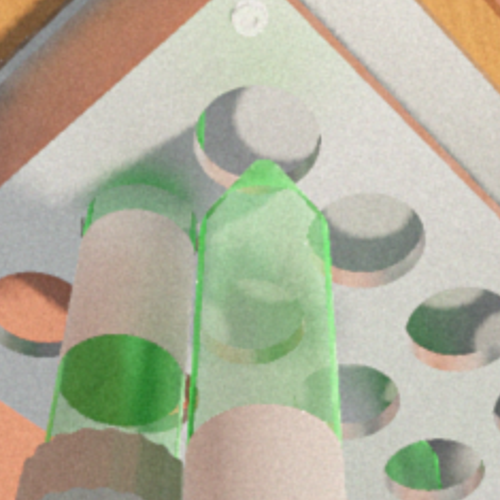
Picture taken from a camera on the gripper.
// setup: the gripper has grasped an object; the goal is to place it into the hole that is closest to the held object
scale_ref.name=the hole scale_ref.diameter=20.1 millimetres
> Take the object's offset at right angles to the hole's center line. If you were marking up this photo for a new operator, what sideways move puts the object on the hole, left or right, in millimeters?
Left, 1.1 mm
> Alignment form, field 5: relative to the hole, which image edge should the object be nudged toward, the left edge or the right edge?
Left edge
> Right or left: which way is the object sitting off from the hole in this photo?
right
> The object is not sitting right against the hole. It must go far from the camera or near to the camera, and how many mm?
Near to the camera, by 0.7 mm.
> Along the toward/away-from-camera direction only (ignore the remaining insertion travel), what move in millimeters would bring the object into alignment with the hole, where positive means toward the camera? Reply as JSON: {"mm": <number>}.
{"mm": 0.7}
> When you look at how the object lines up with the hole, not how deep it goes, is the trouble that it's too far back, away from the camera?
Yes
